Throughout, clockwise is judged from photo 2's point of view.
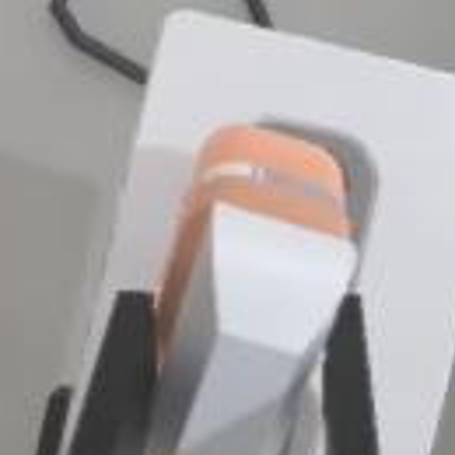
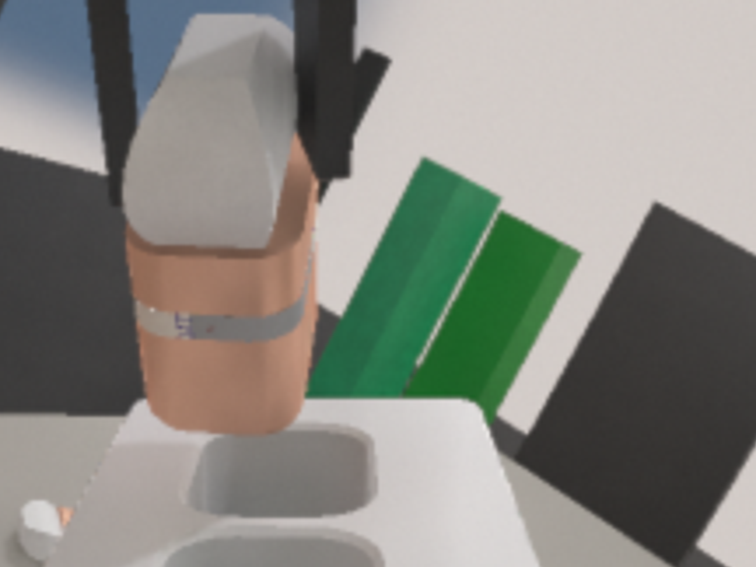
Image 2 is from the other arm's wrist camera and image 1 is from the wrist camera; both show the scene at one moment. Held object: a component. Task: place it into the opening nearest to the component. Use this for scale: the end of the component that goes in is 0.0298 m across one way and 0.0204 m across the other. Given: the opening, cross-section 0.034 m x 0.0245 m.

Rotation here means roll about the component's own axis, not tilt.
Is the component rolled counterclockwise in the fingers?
No
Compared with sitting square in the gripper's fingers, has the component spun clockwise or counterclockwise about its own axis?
Clockwise
